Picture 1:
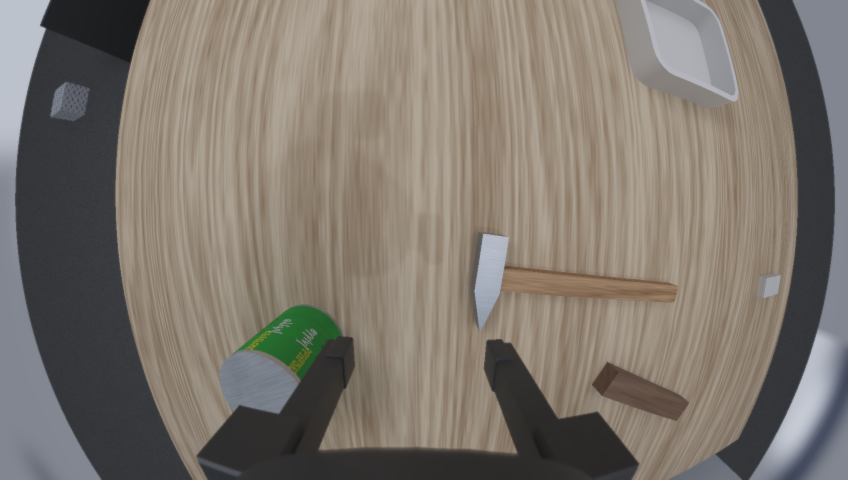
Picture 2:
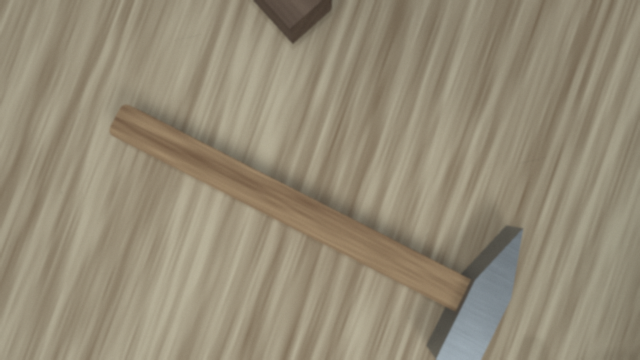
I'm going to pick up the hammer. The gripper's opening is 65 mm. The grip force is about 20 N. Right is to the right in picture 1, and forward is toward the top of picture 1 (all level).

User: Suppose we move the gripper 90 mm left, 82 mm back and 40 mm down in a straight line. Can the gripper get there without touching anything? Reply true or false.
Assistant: false
